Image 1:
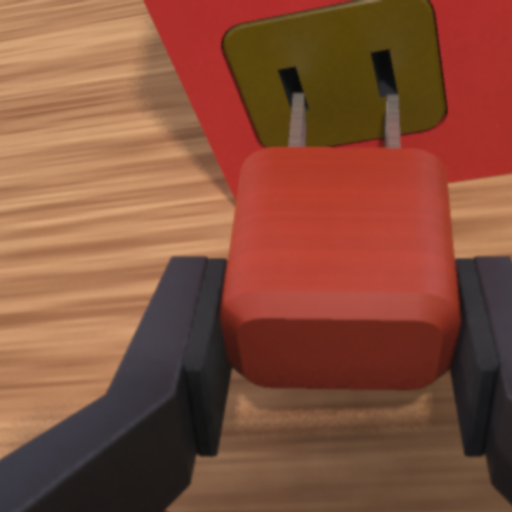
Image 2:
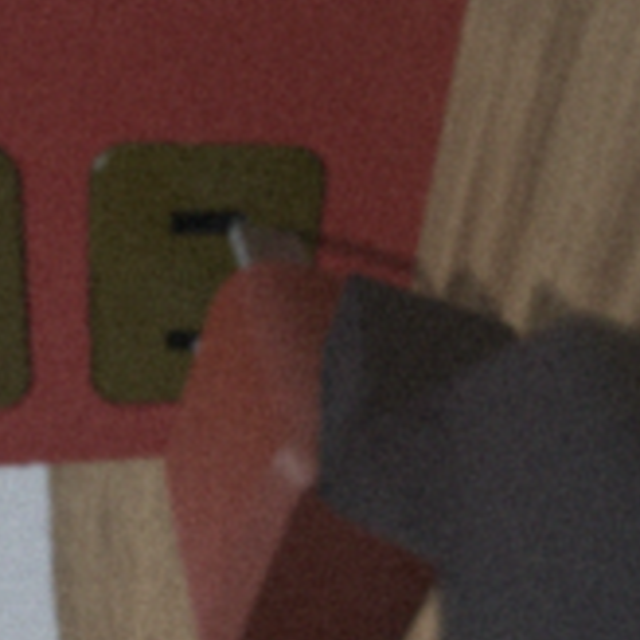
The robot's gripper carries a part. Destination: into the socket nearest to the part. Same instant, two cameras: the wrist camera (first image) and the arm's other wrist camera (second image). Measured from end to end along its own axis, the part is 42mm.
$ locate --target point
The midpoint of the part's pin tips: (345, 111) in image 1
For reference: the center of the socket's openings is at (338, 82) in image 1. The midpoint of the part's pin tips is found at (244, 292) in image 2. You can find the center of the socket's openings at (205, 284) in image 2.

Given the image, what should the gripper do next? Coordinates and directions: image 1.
Swing the part's rear end 2 deg further from the camera, pivoting on its tip. Turn it 12 deg anticlockwise, as seen from its rear end. Move the part 1.0 mm to the left and 3.3 mm nearer to the camera. Then push it straight in.
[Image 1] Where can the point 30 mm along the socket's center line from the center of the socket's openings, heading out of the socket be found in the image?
(336, 248)
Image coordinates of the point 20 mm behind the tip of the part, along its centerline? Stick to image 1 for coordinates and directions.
(343, 213)
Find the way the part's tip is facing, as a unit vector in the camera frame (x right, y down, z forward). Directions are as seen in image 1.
[0.02, -0.80, 0.60]
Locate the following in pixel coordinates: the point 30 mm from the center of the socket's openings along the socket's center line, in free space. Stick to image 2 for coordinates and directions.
(276, 474)
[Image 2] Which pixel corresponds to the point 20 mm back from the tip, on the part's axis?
(284, 413)
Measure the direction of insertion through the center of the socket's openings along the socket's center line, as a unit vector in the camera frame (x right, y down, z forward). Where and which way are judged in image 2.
[-0.27, -0.68, 0.68]
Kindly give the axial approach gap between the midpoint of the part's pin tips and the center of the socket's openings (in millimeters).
2.1
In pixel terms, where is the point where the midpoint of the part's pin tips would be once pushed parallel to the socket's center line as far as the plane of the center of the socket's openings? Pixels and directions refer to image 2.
(239, 281)
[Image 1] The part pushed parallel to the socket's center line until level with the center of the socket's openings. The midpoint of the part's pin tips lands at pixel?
(345, 102)
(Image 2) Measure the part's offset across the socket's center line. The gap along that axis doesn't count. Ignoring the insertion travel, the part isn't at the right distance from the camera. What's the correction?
Bring it closer to the camera.
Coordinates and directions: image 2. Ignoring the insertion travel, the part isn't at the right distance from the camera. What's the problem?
It's too far from the camera.
